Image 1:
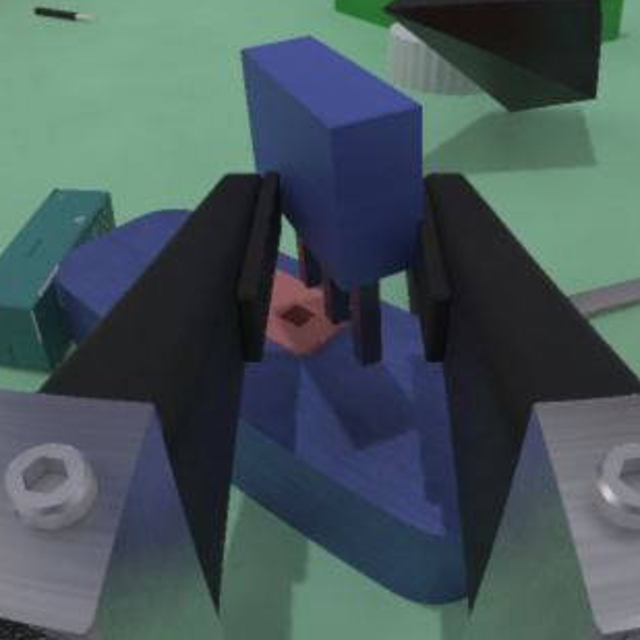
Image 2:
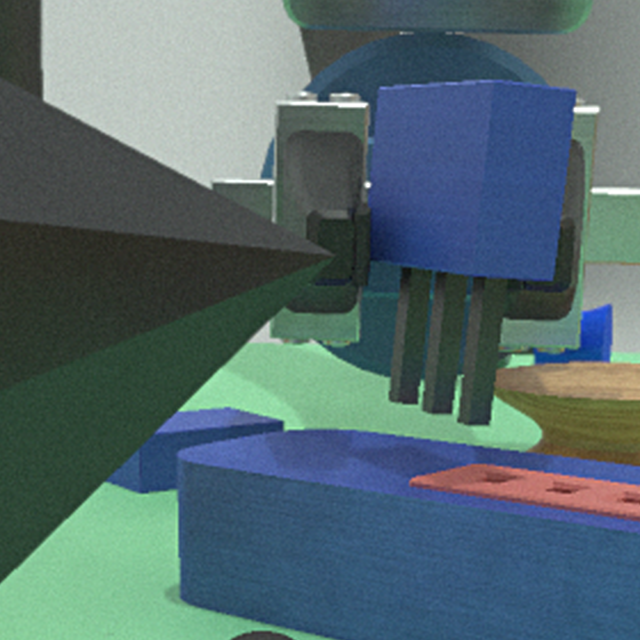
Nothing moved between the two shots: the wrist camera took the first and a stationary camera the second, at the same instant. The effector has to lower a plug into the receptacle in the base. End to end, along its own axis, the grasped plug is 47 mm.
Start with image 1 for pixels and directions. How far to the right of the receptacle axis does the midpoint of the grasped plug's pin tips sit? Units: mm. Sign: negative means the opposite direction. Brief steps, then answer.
Tip at (338, 317), receptacle at (255, 289)
Gap along the axis ≈ 7.9 mm
Pushed straight in, it lands at (337, 349)
Its miss has a component of 80.3 px to the right
Scale that way ≈ 4.97 px/mm
Offset = 80.3 / 4.97 = 16.2 mm
So: 16.2
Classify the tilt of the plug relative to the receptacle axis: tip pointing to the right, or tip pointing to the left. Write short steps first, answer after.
Tip at (338, 317)
30 mm back along its center line: (326, 173)
If it were straight, that would be at (342, 170)
The difference has a component of 15.9 px to the left
At about 6.28 px/mm, that's 15.9 / 6.28 = 2.5 mm
Its top leans asin(2.5 / 30) = 5° that way, so its tip points to the right
So: right
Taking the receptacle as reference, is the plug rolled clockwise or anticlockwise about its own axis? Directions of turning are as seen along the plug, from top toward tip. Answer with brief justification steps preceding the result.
Across its tip, its midline runs from (329, 320) to (347, 314)
Matched to the receptacle, that would run from (332, 322) to (344, 311)
So it's rolled about 27° clockwise
So: clockwise
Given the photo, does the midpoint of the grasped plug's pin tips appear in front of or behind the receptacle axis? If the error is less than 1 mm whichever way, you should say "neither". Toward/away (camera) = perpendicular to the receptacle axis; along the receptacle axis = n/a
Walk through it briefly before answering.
Image 1: tip at (338, 317), receptacle at (255, 289)
Image 2: tip at (436, 413), receptacle at (560, 487)
Let g be the gap along the axis, d the offset away from image 1's camera, and s the offset to the right in image 1
s ≈ 16.1 mm
In image 1 it looks -5.9 mm out along the axis: 0.8 g + 0.6 d - 0.04 s = -5.9
In image 2 it looks 10.8 mm out along the axis: 0.98 g - 0.18 d - 0.03 s = 10.8
Solving: g = 8.0 mm, d = -19.4 mm
So: in front
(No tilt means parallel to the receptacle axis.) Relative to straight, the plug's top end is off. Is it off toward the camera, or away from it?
toward
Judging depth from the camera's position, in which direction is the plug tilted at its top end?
Toward the camera's position
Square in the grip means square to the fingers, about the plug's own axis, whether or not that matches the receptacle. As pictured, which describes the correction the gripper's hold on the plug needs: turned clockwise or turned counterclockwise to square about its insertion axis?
It needs to be turned clockwise.
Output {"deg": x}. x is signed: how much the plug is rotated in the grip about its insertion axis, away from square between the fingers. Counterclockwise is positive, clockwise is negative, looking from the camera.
{"deg": 25}
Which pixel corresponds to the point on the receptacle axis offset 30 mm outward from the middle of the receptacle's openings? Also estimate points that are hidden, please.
(249, 162)
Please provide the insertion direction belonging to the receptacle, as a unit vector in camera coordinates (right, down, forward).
[-0.03, 0.89, 0.46]
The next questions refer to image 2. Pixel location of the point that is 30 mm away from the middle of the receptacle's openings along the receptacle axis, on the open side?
(571, 273)
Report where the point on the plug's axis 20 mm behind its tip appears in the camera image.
(451, 279)
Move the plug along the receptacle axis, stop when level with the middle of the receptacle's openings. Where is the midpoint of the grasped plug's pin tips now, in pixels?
(435, 464)
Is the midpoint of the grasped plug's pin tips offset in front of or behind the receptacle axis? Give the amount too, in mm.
behind, 17.0 mm
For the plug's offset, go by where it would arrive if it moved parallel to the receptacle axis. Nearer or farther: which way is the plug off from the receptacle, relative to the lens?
Farther
